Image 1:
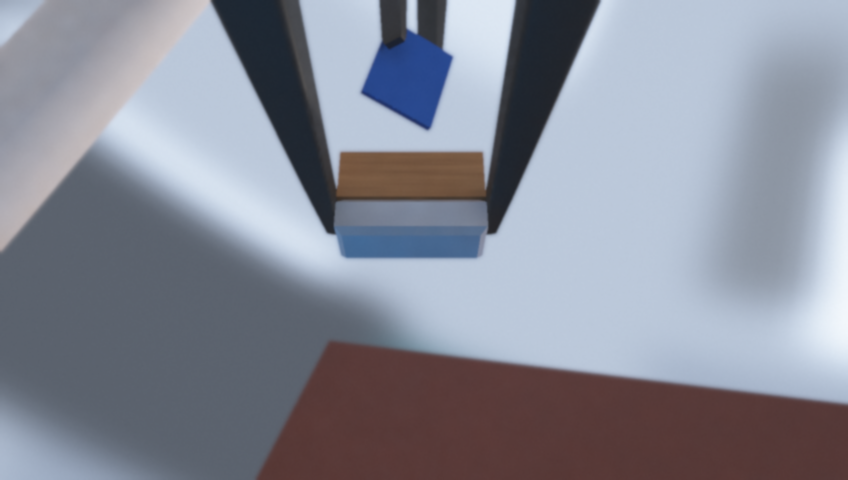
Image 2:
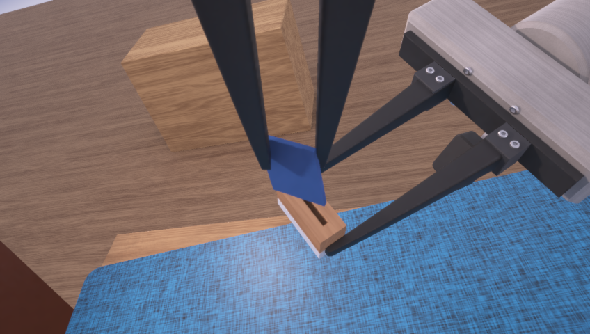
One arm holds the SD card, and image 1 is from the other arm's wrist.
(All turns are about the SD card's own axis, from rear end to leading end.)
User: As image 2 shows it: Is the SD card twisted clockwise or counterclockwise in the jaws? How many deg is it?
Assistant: 29.3° clockwise

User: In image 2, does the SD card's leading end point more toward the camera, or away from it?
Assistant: away

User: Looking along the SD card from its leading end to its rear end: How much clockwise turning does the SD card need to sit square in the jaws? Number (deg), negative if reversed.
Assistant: 29.3

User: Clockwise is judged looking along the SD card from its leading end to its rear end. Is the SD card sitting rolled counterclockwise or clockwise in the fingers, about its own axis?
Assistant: counterclockwise
